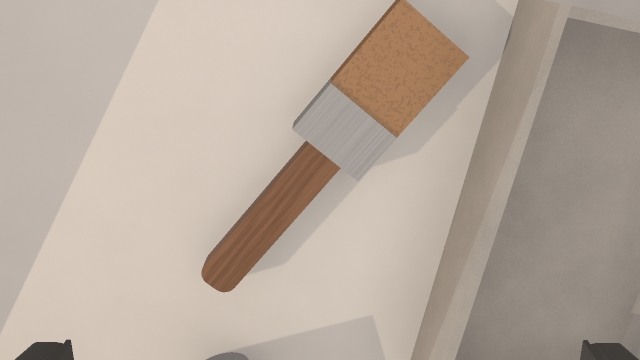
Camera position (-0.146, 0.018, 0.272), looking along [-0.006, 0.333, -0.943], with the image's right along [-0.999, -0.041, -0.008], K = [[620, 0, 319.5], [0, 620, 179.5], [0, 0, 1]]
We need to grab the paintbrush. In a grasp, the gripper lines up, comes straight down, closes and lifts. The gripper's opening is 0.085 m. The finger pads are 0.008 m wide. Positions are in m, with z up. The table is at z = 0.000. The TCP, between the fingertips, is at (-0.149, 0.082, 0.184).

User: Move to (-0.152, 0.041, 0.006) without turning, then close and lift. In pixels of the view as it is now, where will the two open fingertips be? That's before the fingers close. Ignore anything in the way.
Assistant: (235, 18) and (438, 17)

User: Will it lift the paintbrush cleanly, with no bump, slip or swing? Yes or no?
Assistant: No

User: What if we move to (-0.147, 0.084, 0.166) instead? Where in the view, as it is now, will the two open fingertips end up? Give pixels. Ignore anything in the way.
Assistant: (99, 311) and (529, 312)

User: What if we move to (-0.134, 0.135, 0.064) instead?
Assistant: (168, 285) and (392, 285)
